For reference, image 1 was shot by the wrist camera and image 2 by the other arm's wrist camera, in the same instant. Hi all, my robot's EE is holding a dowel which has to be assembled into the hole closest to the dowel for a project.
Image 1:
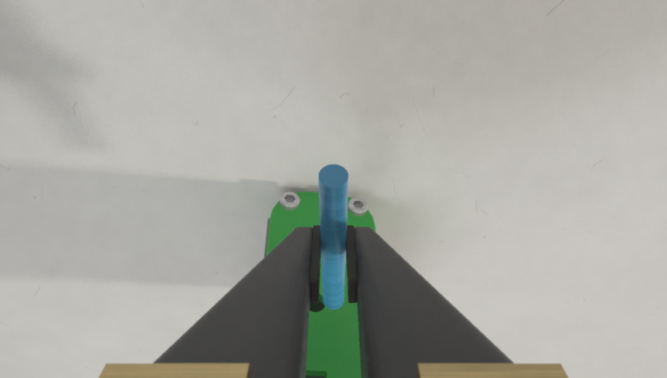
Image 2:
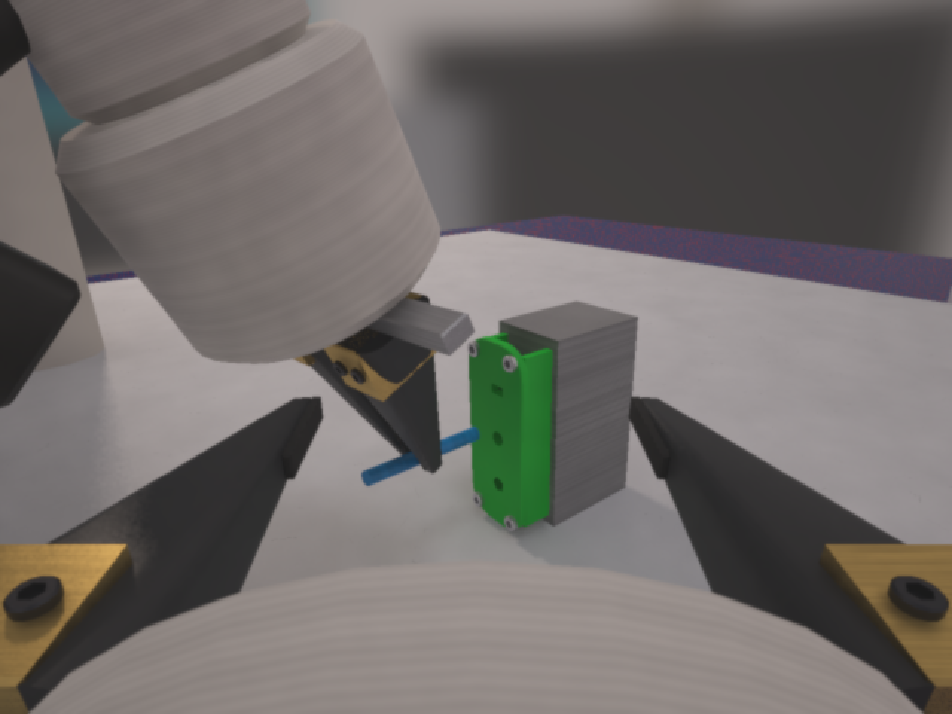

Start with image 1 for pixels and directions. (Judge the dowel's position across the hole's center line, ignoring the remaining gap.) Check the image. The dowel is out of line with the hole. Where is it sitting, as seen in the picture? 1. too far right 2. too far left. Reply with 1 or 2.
1
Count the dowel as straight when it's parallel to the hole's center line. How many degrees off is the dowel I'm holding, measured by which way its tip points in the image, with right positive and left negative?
7°
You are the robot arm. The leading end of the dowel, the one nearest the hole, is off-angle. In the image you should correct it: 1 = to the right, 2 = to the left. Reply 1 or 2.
2
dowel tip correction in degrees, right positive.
-7
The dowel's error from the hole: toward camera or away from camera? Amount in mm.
Toward camera, 2.5 mm.
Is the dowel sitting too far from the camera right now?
No
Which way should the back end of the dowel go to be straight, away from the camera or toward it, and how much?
Away from the camera, 5 degrees.
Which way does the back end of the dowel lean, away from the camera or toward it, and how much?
Toward the camera, 5 degrees.
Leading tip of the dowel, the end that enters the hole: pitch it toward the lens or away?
Toward the lens
